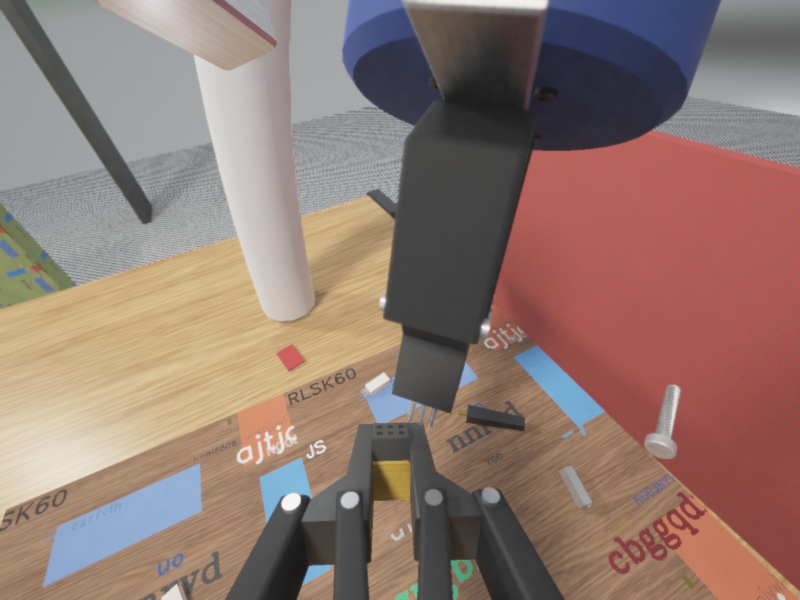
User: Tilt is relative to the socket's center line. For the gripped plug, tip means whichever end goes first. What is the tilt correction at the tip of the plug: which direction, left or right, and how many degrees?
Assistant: Right, 15°
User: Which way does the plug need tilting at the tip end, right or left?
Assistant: Right
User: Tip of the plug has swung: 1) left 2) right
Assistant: 1
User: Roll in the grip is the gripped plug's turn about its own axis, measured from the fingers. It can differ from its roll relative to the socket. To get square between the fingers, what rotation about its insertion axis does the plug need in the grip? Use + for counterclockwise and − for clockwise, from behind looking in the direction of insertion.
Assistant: -17°
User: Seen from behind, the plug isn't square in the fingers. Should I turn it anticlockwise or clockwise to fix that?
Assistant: clockwise
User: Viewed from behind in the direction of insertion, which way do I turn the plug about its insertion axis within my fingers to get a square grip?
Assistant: Clockwise
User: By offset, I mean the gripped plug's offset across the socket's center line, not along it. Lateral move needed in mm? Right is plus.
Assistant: -9.3 mm
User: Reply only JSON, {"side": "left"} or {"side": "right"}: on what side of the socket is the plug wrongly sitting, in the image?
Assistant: {"side": "right"}
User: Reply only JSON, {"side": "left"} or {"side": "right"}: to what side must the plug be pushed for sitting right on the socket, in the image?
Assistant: {"side": "left"}
